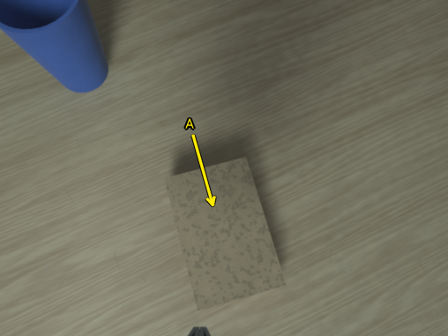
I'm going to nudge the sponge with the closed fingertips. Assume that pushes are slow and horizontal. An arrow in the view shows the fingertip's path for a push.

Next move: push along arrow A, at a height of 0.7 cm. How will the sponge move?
It slides along with almost no turn.
